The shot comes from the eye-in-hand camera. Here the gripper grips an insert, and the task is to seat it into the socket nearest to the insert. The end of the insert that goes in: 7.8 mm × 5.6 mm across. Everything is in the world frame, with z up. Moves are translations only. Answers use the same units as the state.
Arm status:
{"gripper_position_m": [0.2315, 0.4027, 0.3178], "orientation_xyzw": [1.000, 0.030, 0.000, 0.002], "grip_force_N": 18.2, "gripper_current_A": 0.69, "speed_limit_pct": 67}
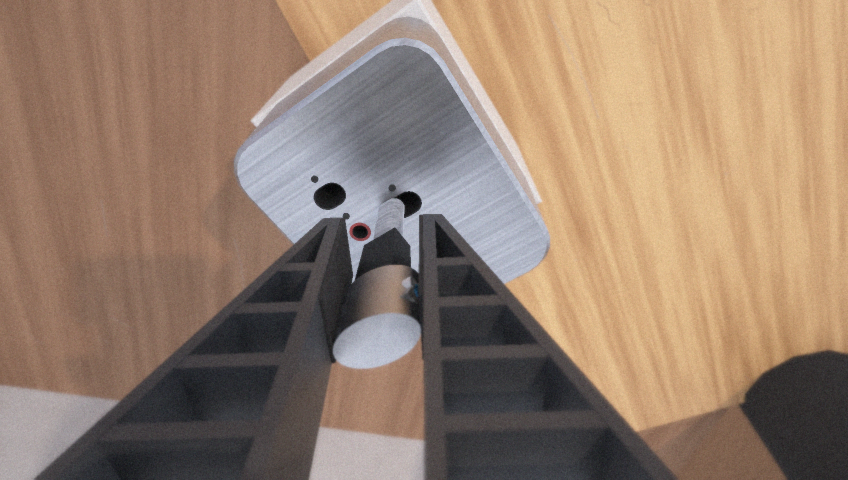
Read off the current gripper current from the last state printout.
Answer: 0.69 A

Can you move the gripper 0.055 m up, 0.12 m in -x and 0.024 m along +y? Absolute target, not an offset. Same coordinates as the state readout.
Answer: [0.1115, 0.4267, 0.3728]
